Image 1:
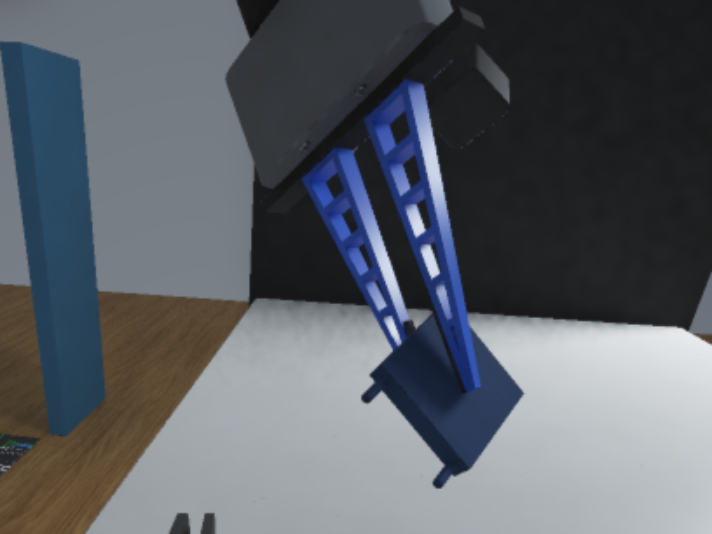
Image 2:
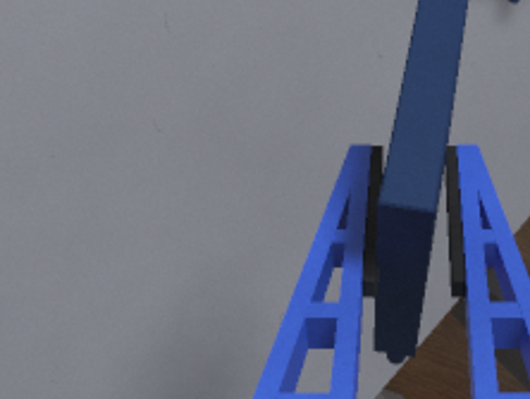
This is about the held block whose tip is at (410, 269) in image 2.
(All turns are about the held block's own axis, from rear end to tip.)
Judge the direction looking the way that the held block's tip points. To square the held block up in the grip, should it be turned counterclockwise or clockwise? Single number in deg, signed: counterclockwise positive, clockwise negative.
9
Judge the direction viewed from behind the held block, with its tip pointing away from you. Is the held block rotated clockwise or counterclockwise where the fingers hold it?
clockwise
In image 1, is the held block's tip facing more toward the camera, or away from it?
toward
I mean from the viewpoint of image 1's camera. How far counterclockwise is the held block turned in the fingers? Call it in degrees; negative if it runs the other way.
9
